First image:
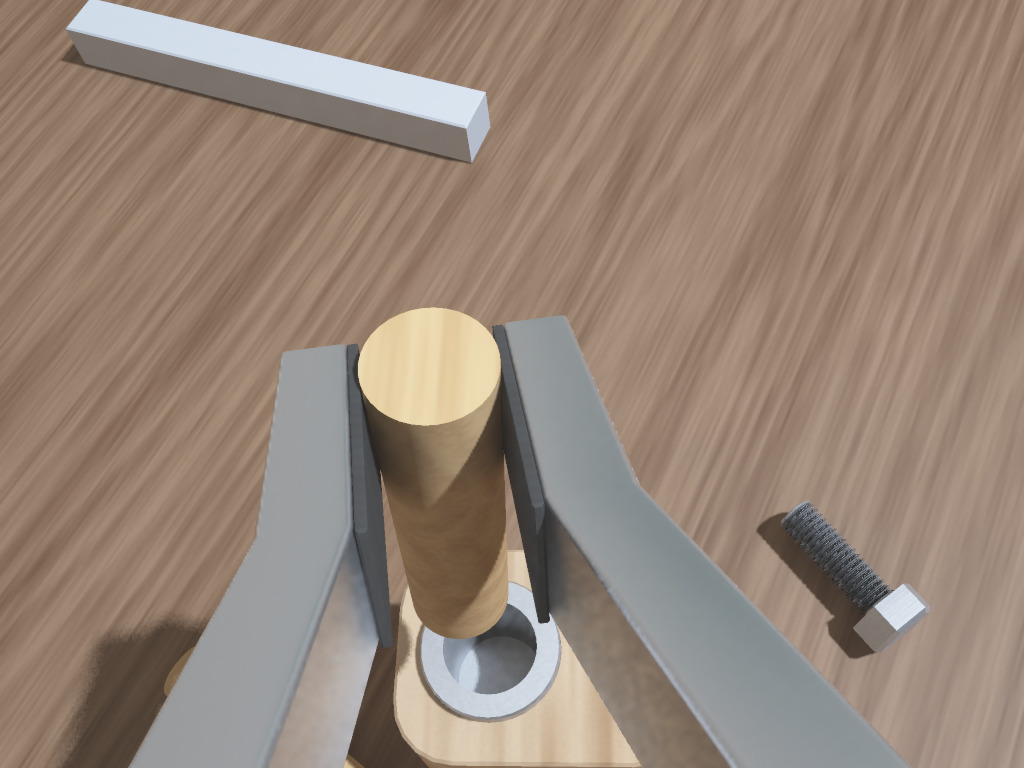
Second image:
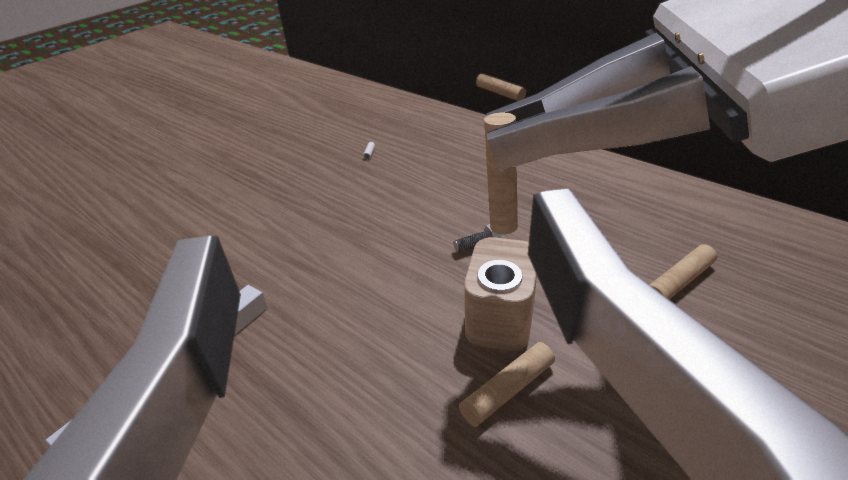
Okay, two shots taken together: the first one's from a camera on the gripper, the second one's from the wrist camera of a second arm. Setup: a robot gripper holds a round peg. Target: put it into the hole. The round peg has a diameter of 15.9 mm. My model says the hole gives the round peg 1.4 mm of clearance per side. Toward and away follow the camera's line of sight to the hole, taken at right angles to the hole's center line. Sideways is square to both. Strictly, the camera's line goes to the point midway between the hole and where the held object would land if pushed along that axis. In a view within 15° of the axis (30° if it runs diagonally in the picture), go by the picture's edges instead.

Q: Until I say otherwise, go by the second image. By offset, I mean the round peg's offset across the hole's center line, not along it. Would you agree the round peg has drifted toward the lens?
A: Yes
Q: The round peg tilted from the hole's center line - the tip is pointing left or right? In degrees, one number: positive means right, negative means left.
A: 3.8
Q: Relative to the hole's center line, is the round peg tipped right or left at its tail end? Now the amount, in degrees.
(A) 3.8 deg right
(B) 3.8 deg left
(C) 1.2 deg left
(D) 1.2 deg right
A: B
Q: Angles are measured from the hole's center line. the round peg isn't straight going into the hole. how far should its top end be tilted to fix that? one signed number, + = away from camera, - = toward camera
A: -4.1°
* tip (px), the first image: (460, 592)
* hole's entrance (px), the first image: (489, 646)
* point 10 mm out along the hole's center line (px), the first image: (484, 632)
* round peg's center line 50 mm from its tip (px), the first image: (439, 438)
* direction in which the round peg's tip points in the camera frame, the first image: [0.01, 0.55, 0.83]
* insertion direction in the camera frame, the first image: [0.08, 0.49, 0.87]
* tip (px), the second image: (504, 226)
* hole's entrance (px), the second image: (499, 274)
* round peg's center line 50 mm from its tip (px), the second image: (500, 147)
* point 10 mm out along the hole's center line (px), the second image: (500, 262)
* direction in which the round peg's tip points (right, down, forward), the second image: [0.12, 0.82, 0.56]
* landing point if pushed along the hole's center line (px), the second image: (501, 275)
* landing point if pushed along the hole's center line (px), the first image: (483, 653)
